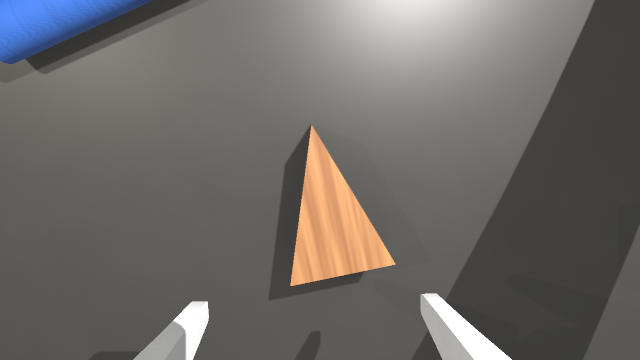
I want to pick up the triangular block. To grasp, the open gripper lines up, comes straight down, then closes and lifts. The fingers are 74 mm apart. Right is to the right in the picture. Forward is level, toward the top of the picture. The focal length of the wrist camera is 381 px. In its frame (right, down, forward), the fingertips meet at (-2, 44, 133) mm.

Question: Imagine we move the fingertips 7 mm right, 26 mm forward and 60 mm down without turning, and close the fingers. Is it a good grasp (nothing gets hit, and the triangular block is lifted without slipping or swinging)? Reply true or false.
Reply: false

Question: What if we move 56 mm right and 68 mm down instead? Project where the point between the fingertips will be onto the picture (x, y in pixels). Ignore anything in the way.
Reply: (419, 240)
